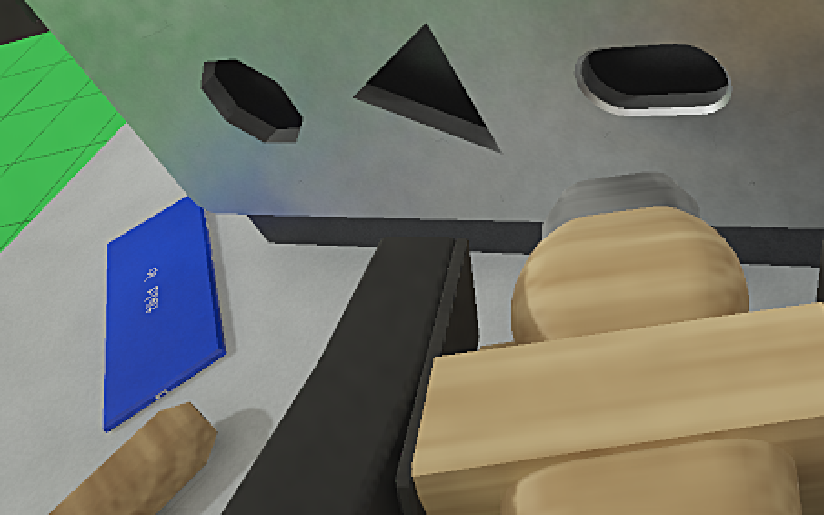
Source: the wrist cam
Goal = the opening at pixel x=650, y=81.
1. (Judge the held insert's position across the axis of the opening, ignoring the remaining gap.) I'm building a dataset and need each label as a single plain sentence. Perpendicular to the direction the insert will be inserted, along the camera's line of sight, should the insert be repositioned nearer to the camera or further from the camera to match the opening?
It should be repositioned nearer to the camera.

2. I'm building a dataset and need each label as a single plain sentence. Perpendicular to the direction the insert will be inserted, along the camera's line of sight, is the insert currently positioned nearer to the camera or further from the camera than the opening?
It is positioned further from the camera.

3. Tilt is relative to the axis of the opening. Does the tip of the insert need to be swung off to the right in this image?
Yes.

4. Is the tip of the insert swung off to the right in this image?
No.

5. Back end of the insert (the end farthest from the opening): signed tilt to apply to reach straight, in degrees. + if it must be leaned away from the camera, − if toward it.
10°

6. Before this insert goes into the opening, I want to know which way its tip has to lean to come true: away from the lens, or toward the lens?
Toward the lens

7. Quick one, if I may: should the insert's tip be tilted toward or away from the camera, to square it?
Toward

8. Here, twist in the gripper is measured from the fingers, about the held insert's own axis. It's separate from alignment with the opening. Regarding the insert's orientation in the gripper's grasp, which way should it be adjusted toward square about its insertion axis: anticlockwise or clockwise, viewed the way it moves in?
Clockwise

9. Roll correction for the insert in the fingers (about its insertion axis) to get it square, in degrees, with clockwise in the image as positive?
4°

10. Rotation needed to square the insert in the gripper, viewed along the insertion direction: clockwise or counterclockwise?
Clockwise

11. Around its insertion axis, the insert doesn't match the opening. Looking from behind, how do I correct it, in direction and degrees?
Counter-clockwise by 16°

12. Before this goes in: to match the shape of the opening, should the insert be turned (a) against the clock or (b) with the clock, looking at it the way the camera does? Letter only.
a

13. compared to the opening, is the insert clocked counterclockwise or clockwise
clockwise
